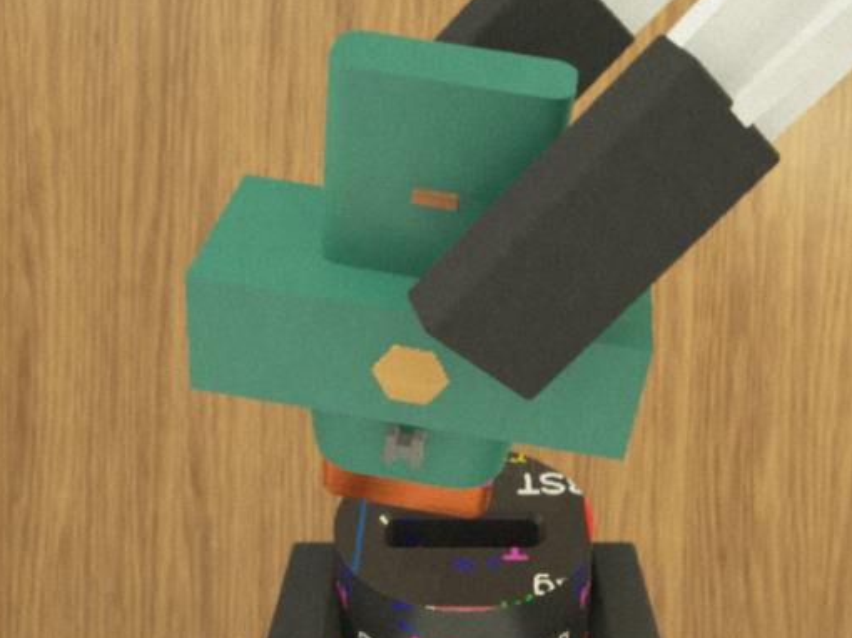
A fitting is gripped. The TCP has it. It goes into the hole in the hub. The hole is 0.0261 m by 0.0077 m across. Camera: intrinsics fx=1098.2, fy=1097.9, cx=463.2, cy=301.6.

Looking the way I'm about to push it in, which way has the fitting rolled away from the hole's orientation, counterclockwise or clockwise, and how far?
Clockwise, 7°.
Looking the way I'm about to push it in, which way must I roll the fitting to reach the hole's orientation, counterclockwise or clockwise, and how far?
Counterclockwise, 7°.
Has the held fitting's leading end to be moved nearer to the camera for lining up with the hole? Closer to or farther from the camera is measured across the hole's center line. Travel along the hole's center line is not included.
no
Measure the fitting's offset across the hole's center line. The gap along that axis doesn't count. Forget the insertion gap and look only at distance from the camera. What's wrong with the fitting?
Too close to the camera.
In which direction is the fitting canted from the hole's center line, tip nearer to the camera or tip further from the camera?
further
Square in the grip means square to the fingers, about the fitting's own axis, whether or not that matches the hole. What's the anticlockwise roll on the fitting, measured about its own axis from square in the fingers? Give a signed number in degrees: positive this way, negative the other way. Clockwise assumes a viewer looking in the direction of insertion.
-26
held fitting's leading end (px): (405, 490)
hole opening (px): (461, 528)
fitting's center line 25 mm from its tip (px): (420, 365)
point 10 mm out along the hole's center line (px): (461, 479)
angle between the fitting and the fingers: 41°
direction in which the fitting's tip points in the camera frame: [-0.11, 0.81, 0.58]
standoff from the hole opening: 13.9 mm
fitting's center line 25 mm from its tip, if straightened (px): (401, 349)
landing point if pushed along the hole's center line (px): (408, 560)
